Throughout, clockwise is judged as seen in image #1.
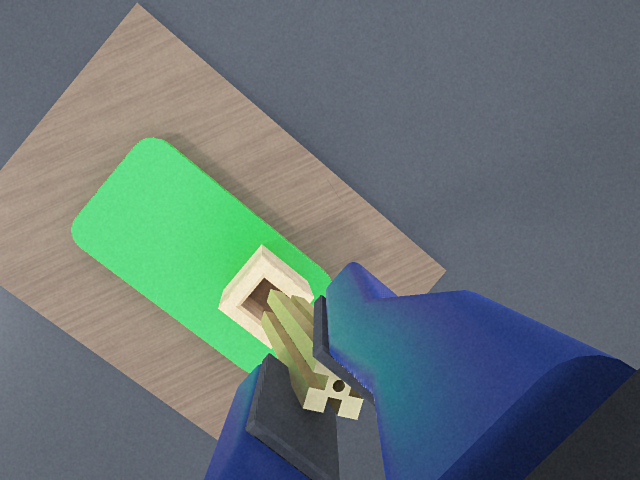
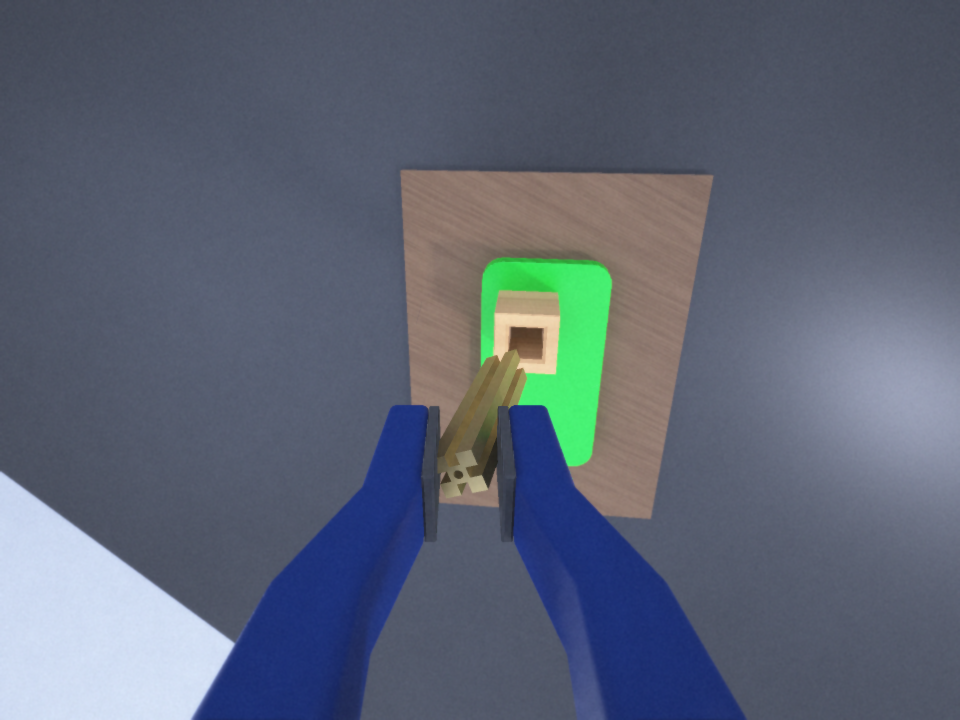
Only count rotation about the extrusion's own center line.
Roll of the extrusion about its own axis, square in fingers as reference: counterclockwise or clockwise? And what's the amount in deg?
counterclockwise, 22 degrees
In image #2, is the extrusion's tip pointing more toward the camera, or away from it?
away
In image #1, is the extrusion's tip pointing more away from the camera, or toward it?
away
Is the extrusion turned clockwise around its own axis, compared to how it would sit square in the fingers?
no
